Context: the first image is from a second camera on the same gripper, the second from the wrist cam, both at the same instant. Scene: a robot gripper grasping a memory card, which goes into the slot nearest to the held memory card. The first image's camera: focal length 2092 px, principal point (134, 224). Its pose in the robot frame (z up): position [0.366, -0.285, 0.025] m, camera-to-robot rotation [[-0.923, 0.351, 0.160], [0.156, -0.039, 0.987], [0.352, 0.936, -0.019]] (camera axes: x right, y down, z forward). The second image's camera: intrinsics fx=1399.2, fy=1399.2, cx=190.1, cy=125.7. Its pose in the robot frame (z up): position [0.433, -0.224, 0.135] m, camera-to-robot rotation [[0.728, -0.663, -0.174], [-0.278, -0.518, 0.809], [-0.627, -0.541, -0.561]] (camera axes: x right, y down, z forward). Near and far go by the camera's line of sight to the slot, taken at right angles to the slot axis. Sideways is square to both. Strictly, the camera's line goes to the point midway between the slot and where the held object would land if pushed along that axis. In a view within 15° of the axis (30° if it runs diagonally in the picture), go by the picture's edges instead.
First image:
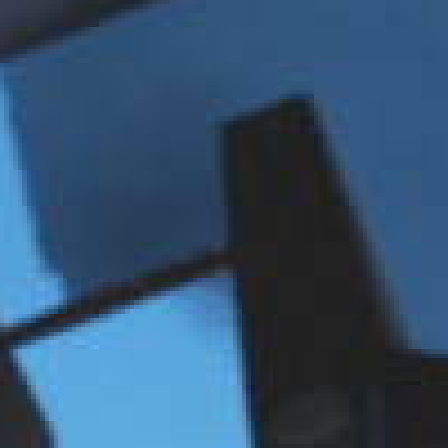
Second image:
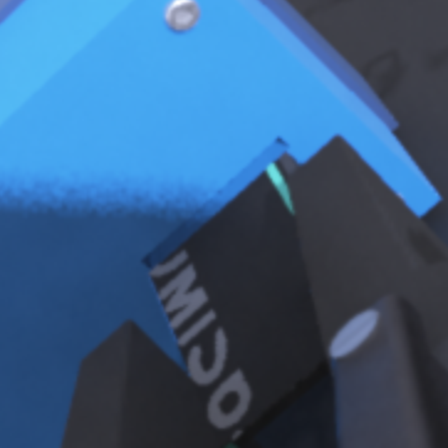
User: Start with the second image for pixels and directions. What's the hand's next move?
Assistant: It's lined up and straight, so guide it straight in.
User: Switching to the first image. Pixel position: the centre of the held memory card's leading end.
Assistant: (168, 275)
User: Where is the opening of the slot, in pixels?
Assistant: (171, 275)
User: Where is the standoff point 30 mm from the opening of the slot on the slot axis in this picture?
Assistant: (120, 298)
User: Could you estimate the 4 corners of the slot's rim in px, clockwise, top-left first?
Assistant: (51, 306), (284, 219), (293, 243), (60, 330)
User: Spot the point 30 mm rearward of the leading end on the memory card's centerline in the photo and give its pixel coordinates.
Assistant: (116, 298)
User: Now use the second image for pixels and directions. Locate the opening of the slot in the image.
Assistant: (214, 204)
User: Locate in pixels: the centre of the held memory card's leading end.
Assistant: (220, 216)
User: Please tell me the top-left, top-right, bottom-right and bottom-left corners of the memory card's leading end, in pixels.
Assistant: (147, 273), (285, 149), (295, 158), (157, 281)
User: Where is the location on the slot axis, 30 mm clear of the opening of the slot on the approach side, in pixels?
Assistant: (293, 356)
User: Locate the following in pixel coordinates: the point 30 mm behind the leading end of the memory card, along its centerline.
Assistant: (301, 372)
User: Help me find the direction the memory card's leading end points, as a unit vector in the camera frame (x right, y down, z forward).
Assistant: [-0.28, -0.52, 0.81]
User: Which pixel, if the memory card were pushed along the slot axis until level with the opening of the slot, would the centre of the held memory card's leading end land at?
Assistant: (215, 205)
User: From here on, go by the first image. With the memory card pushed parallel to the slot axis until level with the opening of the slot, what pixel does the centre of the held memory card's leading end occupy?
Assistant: (171, 273)
